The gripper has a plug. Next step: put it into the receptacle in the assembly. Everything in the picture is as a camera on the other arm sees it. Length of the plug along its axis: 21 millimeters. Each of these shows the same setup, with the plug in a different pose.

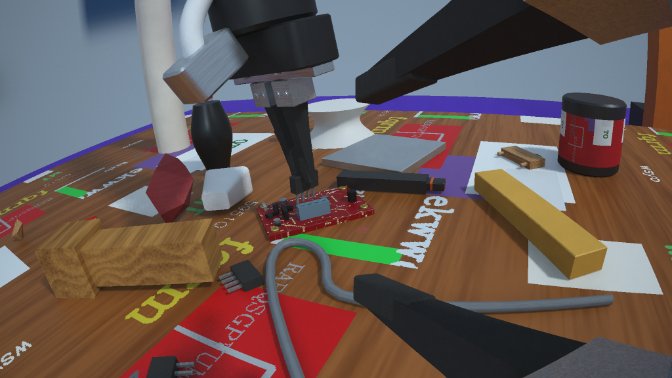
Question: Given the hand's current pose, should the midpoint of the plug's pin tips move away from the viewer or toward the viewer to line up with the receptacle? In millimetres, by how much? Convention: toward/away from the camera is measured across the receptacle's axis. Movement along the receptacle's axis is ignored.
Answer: 5.8 mm toward
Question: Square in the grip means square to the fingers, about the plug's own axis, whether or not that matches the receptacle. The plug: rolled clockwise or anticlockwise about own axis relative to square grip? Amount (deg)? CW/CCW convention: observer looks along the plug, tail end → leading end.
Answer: 0 degrees
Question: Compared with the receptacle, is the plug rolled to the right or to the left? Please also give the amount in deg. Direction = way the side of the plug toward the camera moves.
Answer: 25 degrees right
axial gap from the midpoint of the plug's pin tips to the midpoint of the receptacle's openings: 0.4 mm

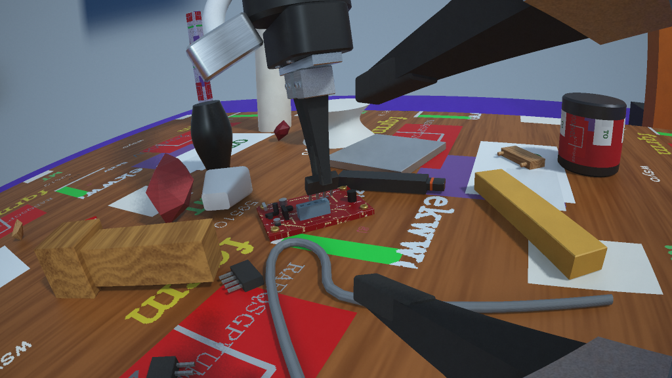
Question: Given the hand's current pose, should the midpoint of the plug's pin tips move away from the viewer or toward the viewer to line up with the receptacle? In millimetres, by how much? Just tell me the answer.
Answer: 5.0 mm away
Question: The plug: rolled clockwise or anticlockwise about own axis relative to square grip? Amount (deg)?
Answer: 0 degrees
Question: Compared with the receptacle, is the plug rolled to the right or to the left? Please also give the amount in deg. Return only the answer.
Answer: 0 degrees
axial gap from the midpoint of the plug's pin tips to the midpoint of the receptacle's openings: 5.5 mm

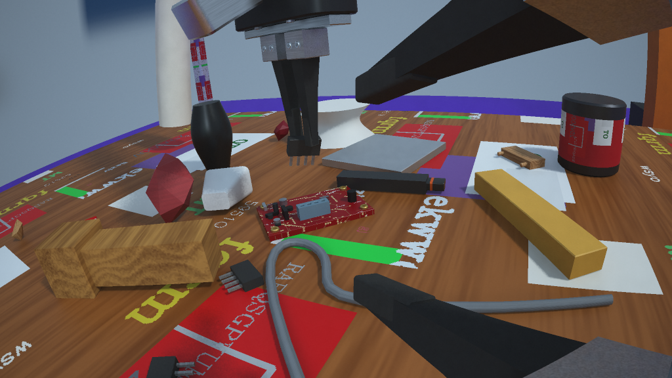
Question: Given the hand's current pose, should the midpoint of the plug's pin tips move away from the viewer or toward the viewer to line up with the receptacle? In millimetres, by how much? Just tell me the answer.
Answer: 0.9 mm away
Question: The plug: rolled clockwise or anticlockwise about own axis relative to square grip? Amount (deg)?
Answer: 25 degrees clockwise
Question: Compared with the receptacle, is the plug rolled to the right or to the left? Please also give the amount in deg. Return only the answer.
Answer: 2 degrees left
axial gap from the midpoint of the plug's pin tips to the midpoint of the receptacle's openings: 29.2 mm

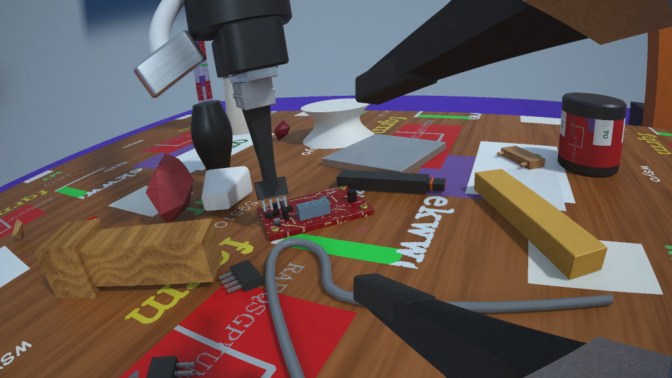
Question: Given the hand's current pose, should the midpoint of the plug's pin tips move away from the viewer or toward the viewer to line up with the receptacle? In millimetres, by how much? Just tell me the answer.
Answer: 4.9 mm away
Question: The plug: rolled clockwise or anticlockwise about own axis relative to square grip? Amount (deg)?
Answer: 0 degrees
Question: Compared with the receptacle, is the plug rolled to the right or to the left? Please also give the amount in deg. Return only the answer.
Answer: 2 degrees right
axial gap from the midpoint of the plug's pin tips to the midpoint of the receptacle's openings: 2.0 mm
